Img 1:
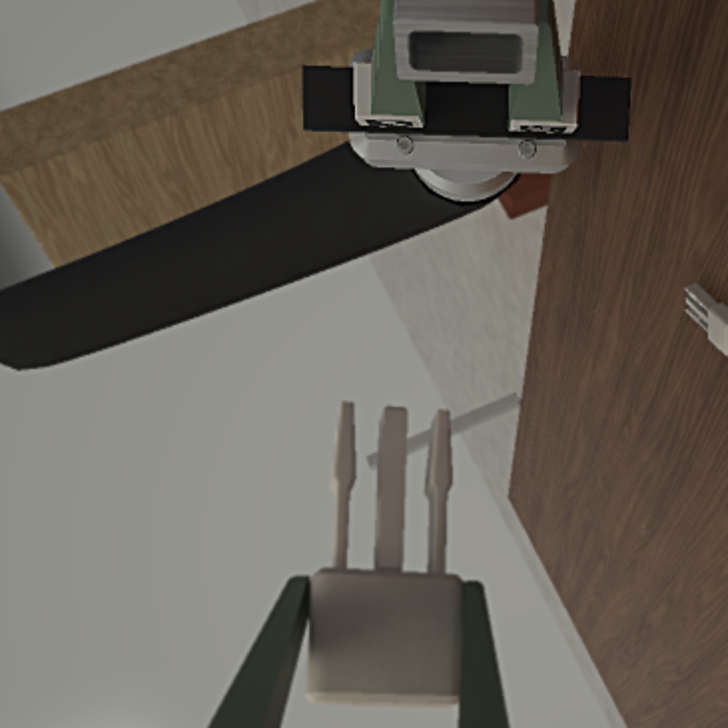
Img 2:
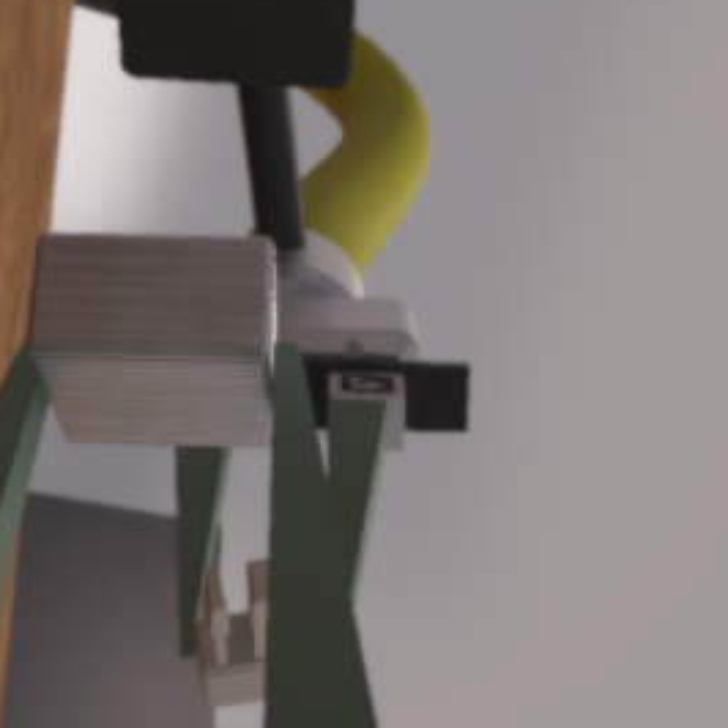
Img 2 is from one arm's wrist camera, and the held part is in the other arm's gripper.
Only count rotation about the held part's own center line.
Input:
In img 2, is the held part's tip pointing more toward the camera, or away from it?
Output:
toward

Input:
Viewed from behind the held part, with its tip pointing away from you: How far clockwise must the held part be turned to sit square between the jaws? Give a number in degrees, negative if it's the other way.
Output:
-11

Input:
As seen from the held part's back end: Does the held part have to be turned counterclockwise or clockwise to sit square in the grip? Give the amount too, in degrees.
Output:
11° counterclockwise

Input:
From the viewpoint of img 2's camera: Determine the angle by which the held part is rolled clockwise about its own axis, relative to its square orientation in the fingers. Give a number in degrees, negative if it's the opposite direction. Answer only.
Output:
-11
